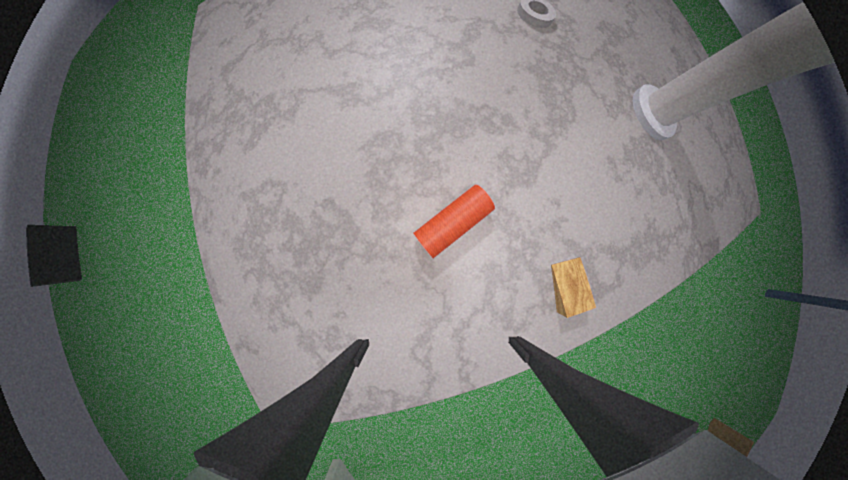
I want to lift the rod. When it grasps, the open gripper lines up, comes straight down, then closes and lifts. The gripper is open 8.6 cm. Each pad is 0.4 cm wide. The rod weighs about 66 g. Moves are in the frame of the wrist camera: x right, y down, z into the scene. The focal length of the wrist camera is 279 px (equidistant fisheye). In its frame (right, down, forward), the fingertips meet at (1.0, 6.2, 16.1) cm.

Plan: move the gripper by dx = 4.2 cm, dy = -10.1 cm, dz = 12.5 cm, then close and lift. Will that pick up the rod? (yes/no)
no

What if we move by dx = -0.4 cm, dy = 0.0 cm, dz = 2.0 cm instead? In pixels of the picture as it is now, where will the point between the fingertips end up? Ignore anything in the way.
(431, 332)

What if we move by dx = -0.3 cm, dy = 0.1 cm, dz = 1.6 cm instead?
(433, 335)

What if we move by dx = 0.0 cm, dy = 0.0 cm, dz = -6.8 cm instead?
(449, 404)

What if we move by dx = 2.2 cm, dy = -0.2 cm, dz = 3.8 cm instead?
(466, 321)
